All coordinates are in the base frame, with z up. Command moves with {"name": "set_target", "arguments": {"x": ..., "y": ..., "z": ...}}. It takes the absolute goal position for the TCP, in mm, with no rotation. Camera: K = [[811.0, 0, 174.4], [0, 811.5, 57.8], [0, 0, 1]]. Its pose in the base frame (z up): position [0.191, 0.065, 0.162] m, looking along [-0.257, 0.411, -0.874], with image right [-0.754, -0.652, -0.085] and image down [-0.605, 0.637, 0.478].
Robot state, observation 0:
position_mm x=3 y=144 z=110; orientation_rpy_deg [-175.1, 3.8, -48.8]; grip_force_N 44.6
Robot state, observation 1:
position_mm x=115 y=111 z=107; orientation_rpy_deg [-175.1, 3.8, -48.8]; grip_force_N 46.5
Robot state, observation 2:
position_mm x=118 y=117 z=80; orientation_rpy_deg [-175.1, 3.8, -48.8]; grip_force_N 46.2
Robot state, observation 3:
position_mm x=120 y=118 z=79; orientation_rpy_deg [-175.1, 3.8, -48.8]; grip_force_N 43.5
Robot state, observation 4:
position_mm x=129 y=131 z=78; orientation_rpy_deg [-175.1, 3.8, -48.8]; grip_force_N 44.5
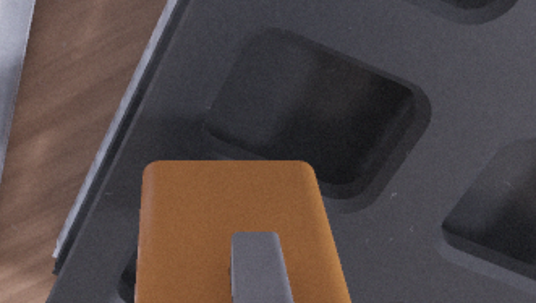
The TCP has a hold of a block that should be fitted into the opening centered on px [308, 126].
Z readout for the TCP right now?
78 mm

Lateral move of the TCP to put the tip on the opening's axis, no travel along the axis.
{"name": "set_target", "arguments": {"x": 124, "y": 114, "z": 78}}

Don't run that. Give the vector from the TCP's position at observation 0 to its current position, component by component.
x=126 y=-13 z=-32

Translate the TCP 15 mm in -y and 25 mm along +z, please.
{"name": "set_target", "arguments": {"x": 129, "y": 116, "z": 103}}
